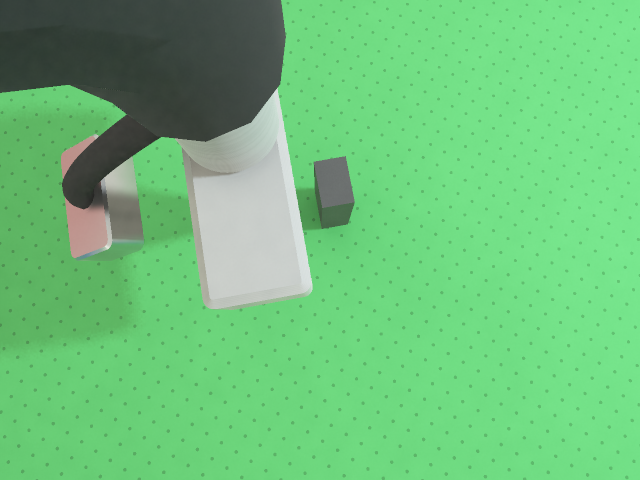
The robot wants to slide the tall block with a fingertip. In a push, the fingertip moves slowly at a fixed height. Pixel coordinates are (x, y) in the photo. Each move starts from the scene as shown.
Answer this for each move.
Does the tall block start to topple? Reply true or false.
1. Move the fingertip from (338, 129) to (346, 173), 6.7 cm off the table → true
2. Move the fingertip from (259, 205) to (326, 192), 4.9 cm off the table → true
